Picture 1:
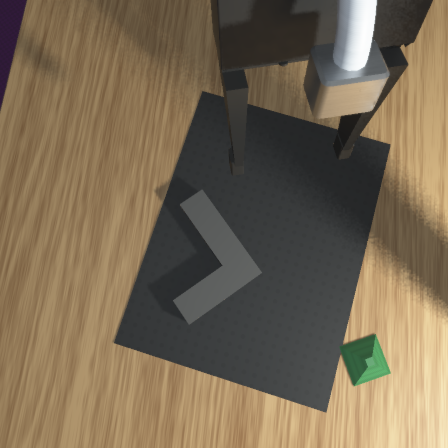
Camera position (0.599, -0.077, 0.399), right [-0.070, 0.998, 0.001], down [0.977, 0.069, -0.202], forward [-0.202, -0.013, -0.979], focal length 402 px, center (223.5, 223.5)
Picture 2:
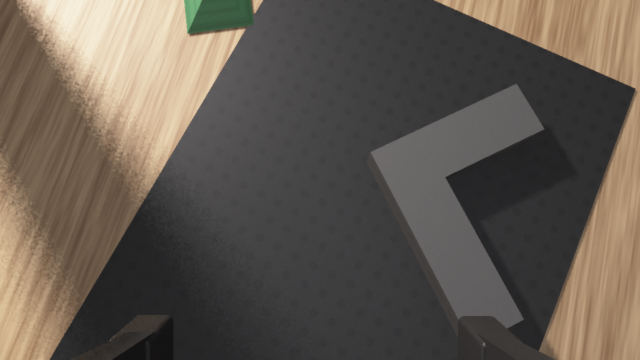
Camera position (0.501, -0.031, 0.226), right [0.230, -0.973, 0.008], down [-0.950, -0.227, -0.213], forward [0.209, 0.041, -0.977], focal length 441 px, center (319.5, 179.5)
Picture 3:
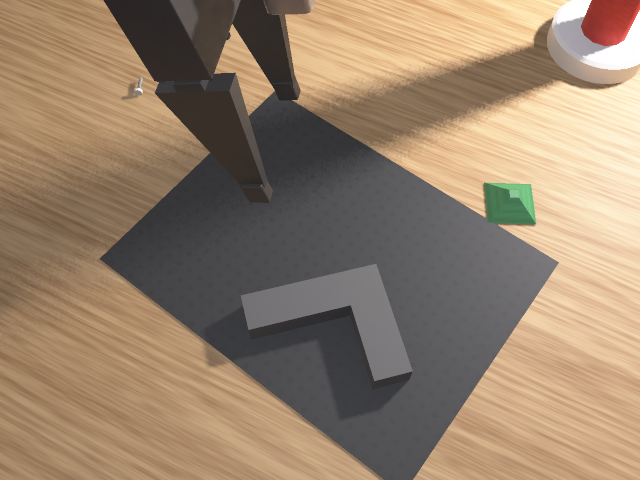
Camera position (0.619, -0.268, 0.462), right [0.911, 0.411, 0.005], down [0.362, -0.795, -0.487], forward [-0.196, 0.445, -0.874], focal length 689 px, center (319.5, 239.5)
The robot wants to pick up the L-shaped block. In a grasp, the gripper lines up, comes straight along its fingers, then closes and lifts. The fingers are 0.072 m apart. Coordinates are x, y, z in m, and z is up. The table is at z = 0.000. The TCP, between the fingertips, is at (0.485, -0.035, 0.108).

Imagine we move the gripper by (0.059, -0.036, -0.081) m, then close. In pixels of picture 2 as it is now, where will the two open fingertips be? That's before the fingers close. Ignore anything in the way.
(343, 201) and (499, 202)

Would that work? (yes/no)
no

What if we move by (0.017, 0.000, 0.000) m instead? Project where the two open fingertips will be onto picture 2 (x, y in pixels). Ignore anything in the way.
(193, 273) and (468, 274)

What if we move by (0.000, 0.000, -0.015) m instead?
(190, 334) and (441, 334)

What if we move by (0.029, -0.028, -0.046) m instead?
(310, 261) and (505, 262)

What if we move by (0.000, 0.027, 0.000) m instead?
(74, 316) and (355, 317)
